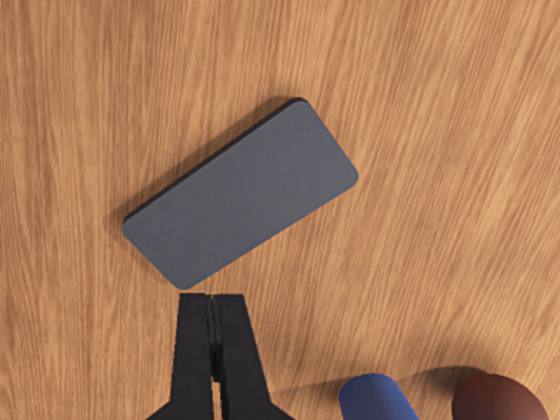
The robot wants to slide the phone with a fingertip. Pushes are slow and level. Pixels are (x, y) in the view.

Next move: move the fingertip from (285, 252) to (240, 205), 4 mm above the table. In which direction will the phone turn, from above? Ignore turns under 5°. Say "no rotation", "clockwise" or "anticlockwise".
no rotation
